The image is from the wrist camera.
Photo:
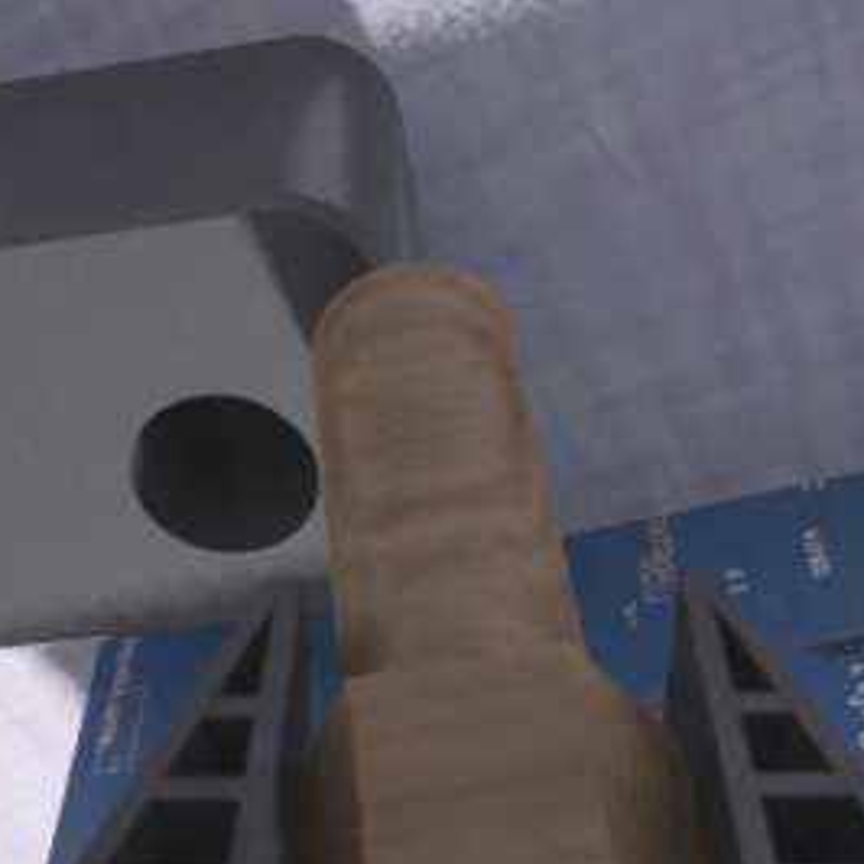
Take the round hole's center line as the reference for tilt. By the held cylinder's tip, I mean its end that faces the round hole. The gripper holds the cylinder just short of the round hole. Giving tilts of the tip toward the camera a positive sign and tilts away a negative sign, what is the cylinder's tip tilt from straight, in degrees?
+6.2°

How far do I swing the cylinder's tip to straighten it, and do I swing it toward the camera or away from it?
6.2°, away from the camera

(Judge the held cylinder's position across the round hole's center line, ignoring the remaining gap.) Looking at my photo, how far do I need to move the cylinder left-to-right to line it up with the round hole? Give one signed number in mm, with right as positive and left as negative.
-15.1 mm

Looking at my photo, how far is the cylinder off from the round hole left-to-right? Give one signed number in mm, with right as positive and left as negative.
+15.1 mm

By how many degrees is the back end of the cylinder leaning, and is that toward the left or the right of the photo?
7.7°, toward the right.

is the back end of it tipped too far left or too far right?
right

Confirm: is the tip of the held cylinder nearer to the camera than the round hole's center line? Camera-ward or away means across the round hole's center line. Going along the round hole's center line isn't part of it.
Yes

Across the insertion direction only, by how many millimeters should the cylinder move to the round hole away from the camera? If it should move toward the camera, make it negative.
+16.7 mm

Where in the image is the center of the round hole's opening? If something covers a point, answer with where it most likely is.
(225, 477)

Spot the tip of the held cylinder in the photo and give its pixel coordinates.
(413, 350)

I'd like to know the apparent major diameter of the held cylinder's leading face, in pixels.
204 px

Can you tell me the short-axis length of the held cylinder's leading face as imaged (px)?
165 px

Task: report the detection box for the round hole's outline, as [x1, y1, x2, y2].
[129, 394, 320, 553]

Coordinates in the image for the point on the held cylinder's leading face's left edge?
(311, 344)

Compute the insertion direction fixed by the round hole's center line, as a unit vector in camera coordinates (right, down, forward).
[0.01, -0.70, 0.71]

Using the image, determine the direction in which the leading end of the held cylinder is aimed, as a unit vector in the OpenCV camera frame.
[-0.10, -0.78, 0.62]

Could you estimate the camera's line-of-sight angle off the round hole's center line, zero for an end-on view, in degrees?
35.6°

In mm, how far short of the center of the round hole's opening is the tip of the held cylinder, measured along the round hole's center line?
1.6 mm

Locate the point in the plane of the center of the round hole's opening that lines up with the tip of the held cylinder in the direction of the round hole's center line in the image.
(413, 340)

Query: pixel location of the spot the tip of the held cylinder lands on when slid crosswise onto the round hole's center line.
(223, 487)

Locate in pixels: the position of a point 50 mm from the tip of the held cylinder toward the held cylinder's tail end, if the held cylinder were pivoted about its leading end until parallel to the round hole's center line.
(397, 770)

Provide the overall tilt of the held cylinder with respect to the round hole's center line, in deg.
9.9°
